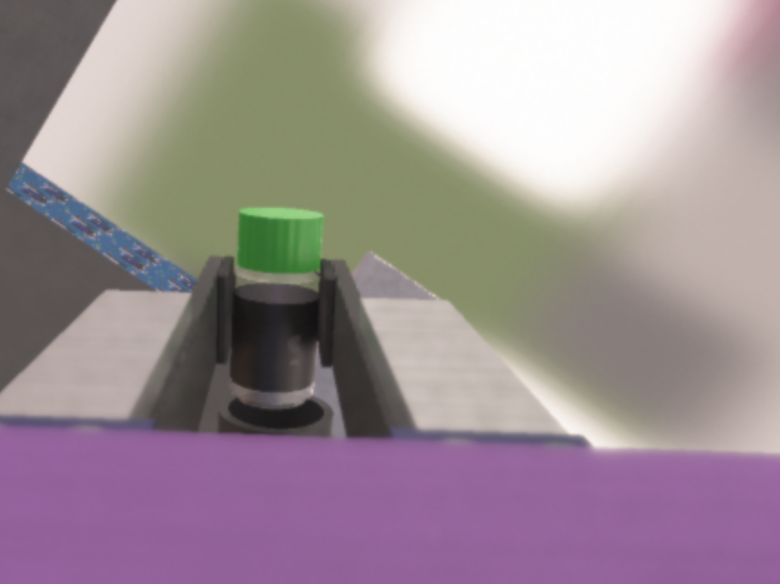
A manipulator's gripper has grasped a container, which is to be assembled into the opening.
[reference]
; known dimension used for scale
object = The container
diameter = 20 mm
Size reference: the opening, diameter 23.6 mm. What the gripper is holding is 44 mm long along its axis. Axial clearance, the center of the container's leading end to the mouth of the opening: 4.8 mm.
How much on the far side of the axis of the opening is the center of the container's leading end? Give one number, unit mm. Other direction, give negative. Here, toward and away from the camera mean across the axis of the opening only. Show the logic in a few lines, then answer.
Leading end at (270, 396), opening at (276, 409)
Gap along the axis ≈ 4.8 mm
Pushed straight in, it lands at (269, 414)
Its miss has a component of 6.0 px towards the camera
Scale that way ≈ 1.61 px/mm
Offset = 6.0 / 1.61 = 3.7 mm
Final answer: -3.7
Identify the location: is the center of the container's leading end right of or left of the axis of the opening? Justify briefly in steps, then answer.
Leading end at (270, 396), opening at (276, 409)
Gap along the axis ≈ 4.8 mm
Pushed straight in, it lands at (269, 414)
Its miss has a component of 6.0 px left
Scale that way ≈ 4.11 px/mm
Offset = 6.0 / 4.11 = 1.5 mm
Final answer: left
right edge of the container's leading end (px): (304, 398)
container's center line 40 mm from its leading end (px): (280, 230)
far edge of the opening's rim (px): (276, 391)
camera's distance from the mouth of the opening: 17.6 cm
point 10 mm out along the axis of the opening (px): (278, 370)
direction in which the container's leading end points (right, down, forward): [-0.05, 0.97, 0.25]
